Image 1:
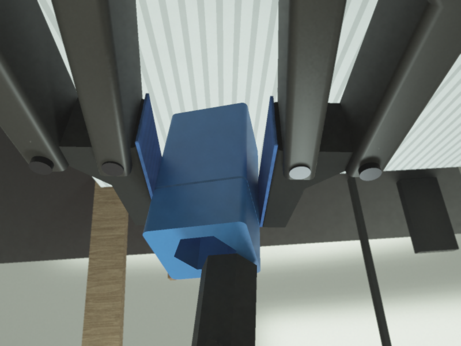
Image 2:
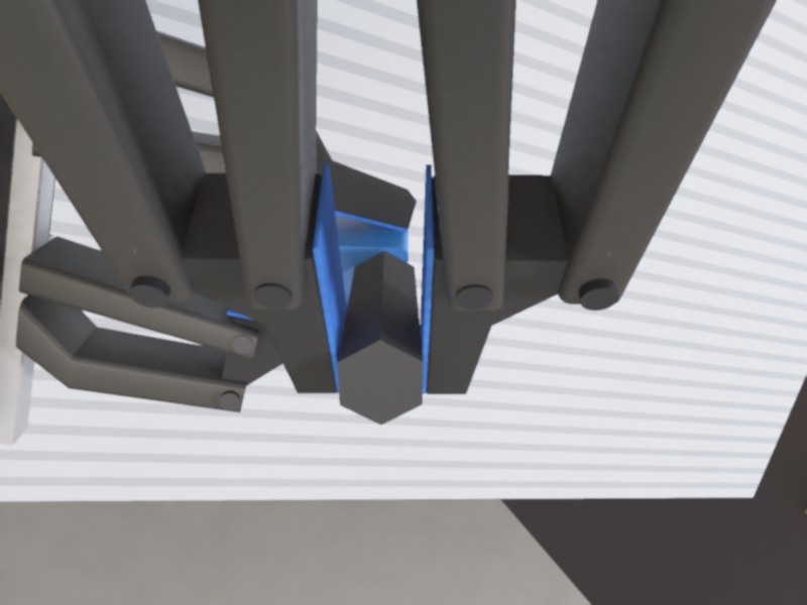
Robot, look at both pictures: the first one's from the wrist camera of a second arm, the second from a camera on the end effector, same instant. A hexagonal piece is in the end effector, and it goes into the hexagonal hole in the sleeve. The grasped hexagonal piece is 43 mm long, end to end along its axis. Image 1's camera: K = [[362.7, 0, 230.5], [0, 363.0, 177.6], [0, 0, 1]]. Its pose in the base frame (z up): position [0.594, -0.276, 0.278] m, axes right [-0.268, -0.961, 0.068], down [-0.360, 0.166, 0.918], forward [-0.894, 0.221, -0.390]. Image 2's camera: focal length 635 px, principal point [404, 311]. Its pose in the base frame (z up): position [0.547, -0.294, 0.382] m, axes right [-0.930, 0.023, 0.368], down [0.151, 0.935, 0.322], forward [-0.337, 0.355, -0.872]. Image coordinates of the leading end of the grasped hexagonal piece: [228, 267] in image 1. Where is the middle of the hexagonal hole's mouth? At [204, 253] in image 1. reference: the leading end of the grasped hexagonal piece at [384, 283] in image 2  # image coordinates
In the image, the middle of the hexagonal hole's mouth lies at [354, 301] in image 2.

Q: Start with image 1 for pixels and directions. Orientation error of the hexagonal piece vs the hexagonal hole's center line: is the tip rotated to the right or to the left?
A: Right

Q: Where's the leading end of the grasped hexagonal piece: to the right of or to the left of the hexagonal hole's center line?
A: Right

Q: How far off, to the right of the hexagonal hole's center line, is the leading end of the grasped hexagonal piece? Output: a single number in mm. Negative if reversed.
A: +6.2

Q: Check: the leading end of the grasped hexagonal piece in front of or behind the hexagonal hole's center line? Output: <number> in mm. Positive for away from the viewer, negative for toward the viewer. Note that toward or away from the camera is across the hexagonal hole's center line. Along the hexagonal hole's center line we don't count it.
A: +4.7

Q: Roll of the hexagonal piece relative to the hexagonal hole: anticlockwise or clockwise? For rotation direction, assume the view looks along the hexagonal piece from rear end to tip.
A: Anticlockwise

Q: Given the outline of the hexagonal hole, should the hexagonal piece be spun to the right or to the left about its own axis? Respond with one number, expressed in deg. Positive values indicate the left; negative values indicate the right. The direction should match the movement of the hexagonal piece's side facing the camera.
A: -2

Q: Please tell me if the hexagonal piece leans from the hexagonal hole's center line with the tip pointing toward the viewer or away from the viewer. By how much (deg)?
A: 2° toward

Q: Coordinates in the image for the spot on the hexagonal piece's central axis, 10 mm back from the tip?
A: [225, 306]

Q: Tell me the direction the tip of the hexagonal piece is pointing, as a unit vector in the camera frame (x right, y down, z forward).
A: [0.07, -0.74, 0.67]

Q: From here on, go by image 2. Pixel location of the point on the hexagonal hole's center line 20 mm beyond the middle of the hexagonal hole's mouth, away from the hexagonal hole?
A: [345, 339]

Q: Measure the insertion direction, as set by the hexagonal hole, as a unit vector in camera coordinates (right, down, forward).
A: [0.01, -0.36, 0.93]

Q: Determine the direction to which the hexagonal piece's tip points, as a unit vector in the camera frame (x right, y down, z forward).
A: [-0.01, -0.39, 0.92]

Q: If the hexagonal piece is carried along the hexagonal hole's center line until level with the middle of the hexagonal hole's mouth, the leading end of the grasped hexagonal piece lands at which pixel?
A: [384, 282]

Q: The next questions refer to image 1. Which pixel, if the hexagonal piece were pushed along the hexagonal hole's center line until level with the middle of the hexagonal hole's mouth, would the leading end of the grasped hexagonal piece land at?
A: [229, 265]

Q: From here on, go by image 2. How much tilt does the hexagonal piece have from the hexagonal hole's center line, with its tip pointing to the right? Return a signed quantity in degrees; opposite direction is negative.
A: -2
